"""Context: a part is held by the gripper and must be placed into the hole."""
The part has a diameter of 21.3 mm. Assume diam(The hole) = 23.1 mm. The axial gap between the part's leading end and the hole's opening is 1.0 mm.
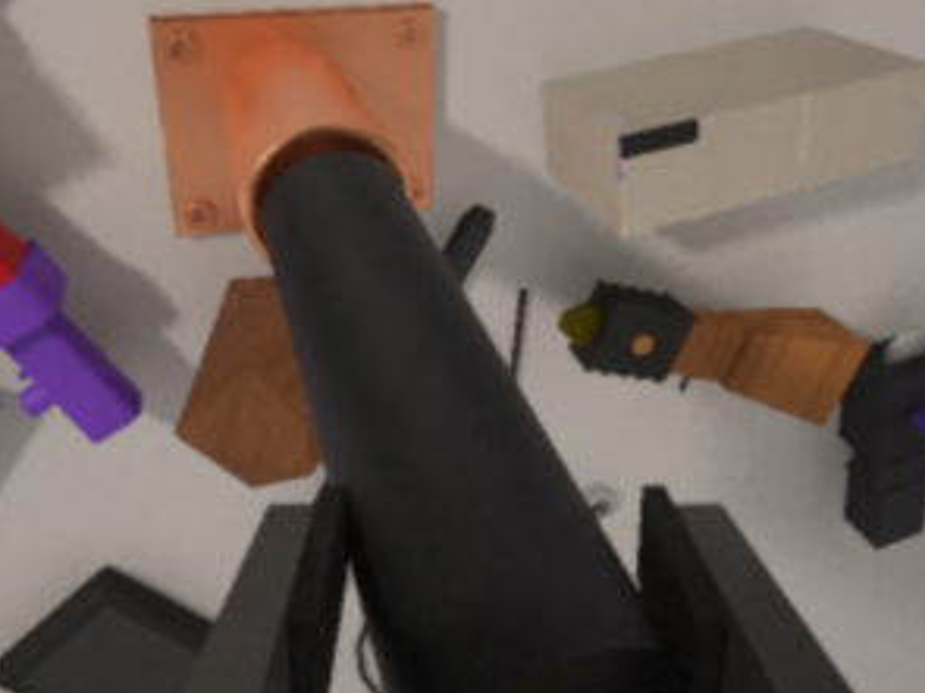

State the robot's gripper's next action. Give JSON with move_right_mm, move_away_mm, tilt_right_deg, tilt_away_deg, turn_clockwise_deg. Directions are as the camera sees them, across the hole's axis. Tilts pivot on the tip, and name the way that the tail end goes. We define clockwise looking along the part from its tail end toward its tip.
{"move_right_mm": 0.0, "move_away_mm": 0.0, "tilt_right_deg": 0, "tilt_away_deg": -6, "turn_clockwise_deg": 0}
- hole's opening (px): [331, 207]
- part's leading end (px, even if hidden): [332, 210]
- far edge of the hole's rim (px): [357, 269]
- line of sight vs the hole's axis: 26°
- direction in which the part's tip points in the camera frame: [-0.31, -0.47, 0.82]
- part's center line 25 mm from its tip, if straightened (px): [368, 292]
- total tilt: 6°
